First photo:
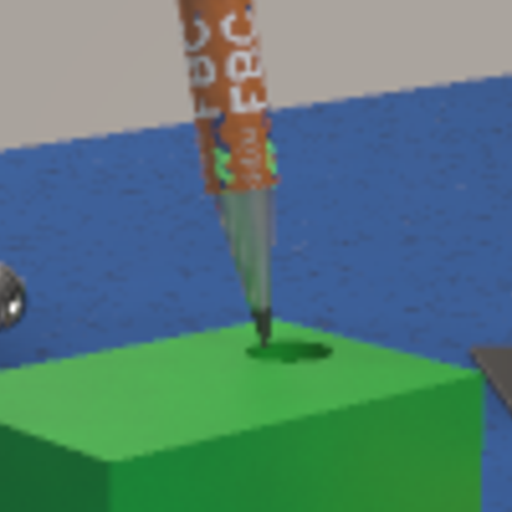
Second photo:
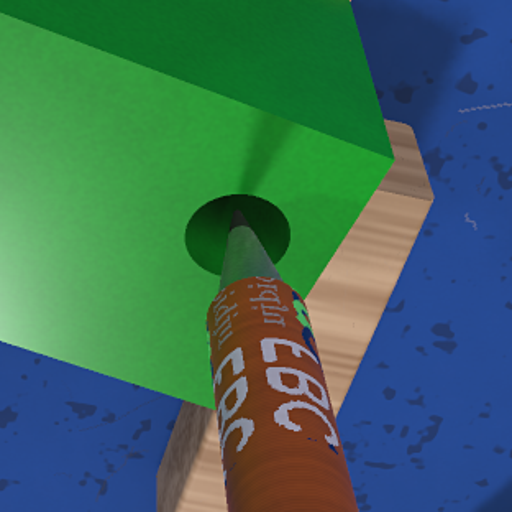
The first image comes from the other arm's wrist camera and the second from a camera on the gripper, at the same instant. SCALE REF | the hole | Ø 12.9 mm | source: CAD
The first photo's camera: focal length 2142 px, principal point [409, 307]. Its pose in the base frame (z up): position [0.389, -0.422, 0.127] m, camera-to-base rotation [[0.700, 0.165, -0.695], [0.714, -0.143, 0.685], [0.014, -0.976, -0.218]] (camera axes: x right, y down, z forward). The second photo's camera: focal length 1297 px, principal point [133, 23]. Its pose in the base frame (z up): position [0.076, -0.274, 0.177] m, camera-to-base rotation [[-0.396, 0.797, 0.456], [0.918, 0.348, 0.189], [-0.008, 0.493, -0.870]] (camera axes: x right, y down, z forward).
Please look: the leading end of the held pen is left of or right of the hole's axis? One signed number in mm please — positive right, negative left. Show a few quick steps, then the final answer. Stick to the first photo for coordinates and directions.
Leading end at [266, 347], hole at [289, 351]
Gap along the axis ≈ 0.2 mm
Pushed straight in, it lands at [266, 349]
Its miss has a component of 23.4 px left
Scale that way ≈ 6.93 px/mm
Offset = 23.4 / 6.93 = 3.4 mm
Answer: -3.4
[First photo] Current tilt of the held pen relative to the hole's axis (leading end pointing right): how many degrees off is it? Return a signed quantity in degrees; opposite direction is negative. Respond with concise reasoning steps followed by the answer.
Leading end at [266, 347]
30 mm back along its center line: [235, 142]
If it were straight, that would be at [265, 141]
The difference has a component of 30.5 px left
At about 7.05 px/mm, that's 30.5 / 7.05 = 4.3 mm
Its tail end leans asin(4.3 / 30) = 8° that way, so its leading end points right
Answer: +8
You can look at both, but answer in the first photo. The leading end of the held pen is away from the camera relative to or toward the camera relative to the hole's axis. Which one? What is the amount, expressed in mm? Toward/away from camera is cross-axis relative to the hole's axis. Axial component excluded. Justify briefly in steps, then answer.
The first photo: leading end at [266, 347], hole at [289, 351]
The second photo: leading end at [237, 214], hole at [237, 236]
Let g be the gap along the axis, d the offset away from the first photo's camera, and s the offset to the right in the first photo
s ≈ -3.4 mm
In the first photo it looks 0.6 mm out along the axis: 0.97 g + 0.24 d = 0.6
In the second photo it looks 0.2 mm across the axis (right is positive): 0.95 d + 0.33 s = 0.2
Solving: g = 0.3 mm, d = 1.4 mm
Answer: Away, 1.4 mm
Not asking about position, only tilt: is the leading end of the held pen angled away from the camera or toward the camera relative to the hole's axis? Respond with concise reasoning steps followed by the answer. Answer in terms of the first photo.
If it were straight, the held pen would be seen about 76° from end-on
It's seen about 82° from end-on
Its tail end leans 82 - 76 = 6° away from the camera, so its leading end points toward the camera
Answer: Toward
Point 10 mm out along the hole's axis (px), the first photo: [289, 283]
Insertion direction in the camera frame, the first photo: [-0.01, 0.98, 0.22]
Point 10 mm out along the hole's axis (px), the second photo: [243, 292]
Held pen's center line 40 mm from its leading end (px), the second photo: [276, 423]
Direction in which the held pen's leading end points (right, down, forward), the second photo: [-0.01, -0.34, 0.94]
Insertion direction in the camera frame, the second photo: [0.01, -0.49, 0.87]
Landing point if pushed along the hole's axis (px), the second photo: [237, 212]
